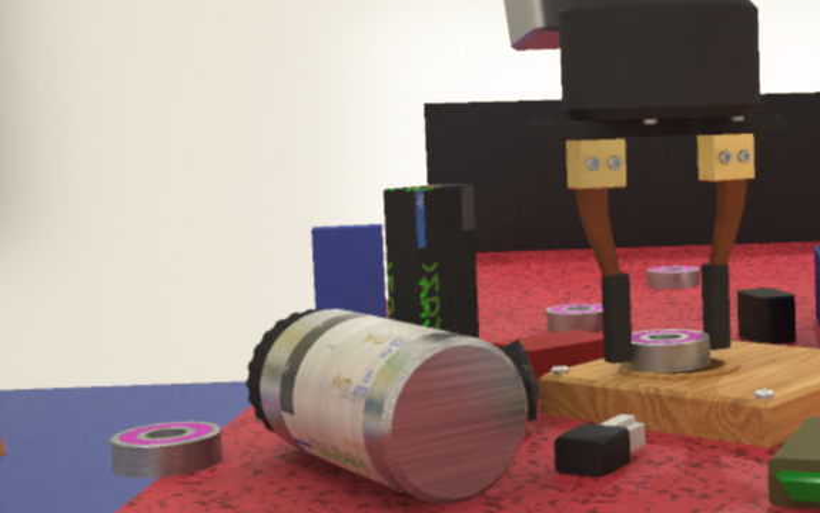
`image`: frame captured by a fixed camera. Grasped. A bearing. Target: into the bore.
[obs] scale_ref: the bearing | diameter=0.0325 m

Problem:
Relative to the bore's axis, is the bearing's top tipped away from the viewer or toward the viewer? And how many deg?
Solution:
0°

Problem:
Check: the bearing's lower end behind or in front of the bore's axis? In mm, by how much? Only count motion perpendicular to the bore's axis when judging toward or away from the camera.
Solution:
Can't tell exactly from this view: somewhere between 2.0 mm in front and 10.0 mm behind. I'd look again from closer, or from another side.

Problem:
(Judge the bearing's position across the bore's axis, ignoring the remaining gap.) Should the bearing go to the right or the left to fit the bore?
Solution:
It should go to the right.

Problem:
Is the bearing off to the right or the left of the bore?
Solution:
It's off to the left.
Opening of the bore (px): (679, 364)
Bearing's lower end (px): (665, 363)
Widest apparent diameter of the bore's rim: 91 px
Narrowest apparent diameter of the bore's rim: 17 px
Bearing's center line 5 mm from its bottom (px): (664, 350)
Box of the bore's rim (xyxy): [633, 356, 724, 373]
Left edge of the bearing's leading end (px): (620, 365)
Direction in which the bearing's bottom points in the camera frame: [0.03, 1.00, 0.08]
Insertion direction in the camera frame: [0.03, 1.00, 0.08]

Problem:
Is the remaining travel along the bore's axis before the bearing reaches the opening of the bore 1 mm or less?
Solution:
Yes
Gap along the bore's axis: 0.1 mm
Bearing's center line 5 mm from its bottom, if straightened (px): (664, 350)
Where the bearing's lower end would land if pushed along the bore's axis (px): (665, 364)
